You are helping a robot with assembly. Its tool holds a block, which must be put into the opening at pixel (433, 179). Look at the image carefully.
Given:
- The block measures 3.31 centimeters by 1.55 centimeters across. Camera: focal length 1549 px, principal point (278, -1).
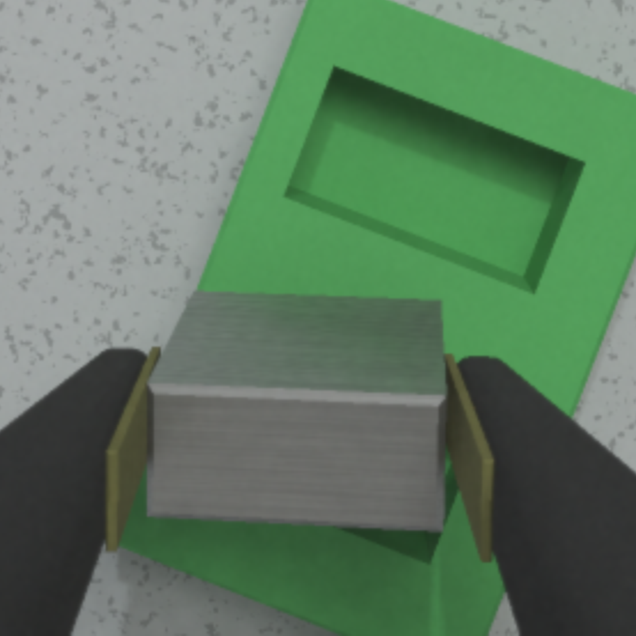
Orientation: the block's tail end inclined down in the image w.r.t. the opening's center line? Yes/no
Yes

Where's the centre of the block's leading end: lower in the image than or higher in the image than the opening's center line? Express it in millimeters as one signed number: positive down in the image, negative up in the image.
22.0

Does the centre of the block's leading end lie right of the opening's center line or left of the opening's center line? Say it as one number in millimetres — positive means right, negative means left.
-16.2

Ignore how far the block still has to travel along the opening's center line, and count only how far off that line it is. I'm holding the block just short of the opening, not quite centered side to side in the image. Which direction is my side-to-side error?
Leftward.

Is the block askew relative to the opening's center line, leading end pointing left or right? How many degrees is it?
Right, 2.6°

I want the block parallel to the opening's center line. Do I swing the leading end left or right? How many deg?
Left, 2.6°

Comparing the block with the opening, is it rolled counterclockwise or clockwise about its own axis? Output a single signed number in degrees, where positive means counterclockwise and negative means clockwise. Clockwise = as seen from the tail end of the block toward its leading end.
19.9
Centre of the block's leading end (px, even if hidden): (316, 349)
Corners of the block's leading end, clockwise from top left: (201, 295), (434, 304), (432, 403), (200, 393)
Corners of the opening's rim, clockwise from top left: (333, 65), (585, 162), (534, 294), (283, 196)
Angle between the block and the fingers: 6.3°

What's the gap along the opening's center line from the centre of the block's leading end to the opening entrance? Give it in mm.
Hard to tell when looking along the axis: roughly 0 to 11 mm. A side view would settle it.
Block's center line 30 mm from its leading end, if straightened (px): (311, 409)
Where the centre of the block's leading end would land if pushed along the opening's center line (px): (317, 337)
